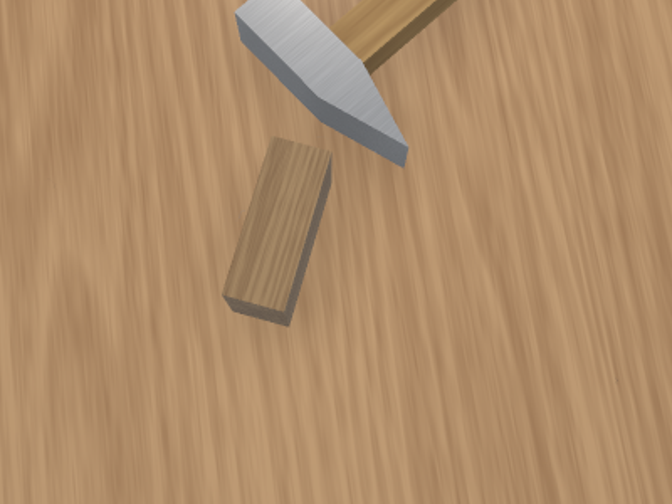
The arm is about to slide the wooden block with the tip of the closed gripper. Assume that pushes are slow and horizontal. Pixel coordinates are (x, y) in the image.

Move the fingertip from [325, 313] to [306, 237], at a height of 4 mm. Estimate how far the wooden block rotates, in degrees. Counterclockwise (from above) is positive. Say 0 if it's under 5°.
9
